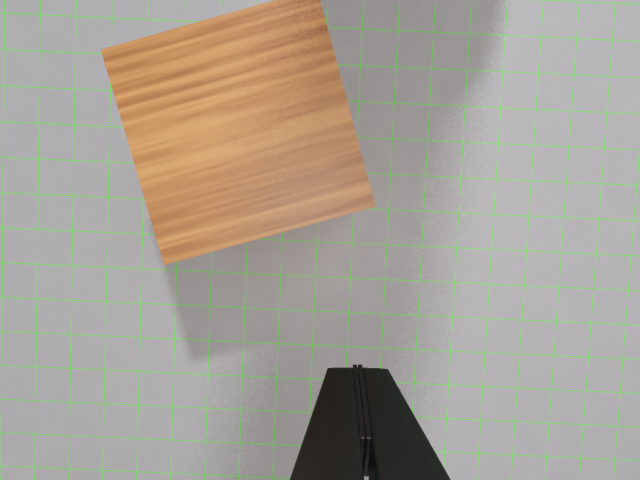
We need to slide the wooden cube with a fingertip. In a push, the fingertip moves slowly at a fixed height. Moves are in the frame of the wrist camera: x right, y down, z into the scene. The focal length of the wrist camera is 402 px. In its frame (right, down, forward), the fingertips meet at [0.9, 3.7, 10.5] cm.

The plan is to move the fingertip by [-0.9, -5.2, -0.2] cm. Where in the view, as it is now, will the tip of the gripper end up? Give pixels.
[320, 179]

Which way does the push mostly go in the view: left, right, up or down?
up

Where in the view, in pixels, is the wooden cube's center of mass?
[256, 148]

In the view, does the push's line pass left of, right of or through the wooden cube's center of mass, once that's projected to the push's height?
Right of it

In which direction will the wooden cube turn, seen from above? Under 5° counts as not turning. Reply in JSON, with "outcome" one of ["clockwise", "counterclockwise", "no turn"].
{"outcome": "counterclockwise"}
